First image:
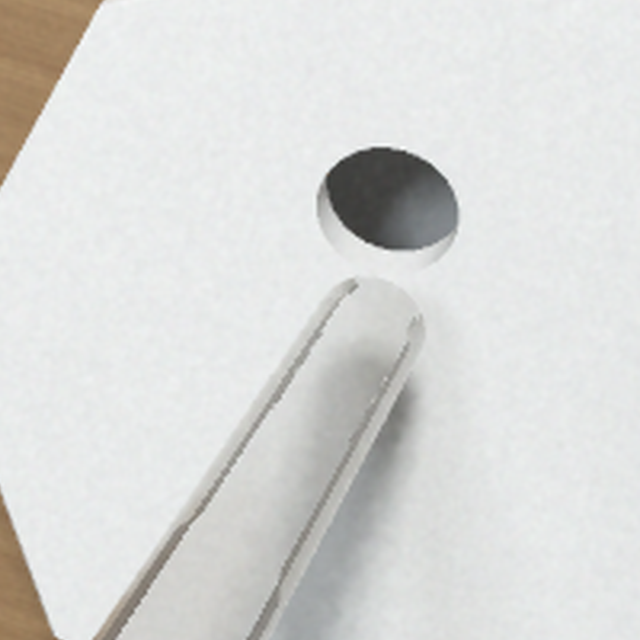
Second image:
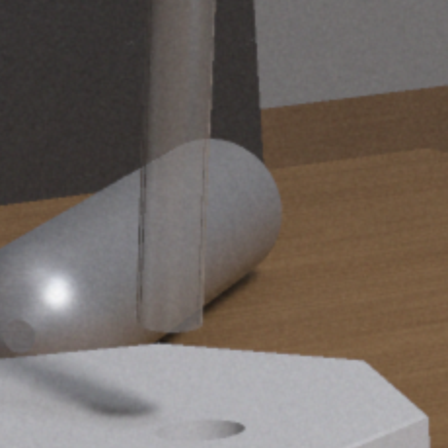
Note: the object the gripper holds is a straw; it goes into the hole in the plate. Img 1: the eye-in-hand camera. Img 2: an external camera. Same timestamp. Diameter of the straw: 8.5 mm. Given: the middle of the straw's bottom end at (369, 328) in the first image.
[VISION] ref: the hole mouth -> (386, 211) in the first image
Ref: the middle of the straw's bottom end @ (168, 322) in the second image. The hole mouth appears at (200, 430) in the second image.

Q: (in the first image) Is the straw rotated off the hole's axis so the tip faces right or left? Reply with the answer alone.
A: Right
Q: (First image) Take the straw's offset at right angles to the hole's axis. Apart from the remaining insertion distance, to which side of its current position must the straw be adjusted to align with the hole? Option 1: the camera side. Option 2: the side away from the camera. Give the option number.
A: 1
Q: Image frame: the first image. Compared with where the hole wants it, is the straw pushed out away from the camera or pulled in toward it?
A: Pushed out
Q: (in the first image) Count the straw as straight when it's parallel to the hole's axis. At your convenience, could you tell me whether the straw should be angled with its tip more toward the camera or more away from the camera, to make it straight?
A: Toward
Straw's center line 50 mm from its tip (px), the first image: (209, 594)
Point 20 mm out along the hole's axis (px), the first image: (341, 320)
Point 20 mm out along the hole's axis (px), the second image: (190, 274)
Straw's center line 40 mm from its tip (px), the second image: (180, 11)
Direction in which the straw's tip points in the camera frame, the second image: [-0.02, 0.96, 0.28]
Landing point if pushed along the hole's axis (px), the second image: (175, 427)
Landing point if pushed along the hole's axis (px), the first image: (398, 253)
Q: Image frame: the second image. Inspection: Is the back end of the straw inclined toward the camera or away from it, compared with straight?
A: The back end is inclined 6° toward the camera.
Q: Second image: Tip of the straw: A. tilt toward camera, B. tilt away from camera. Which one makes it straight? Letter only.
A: A
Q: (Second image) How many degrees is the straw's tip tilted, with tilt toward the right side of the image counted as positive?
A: -6°
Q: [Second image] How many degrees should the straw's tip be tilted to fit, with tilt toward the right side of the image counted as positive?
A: 6°
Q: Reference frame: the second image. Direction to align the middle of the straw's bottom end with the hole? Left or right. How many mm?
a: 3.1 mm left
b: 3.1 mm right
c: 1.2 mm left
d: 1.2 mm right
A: b
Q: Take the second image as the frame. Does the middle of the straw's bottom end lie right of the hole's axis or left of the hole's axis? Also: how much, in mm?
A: Left, 3.1 mm
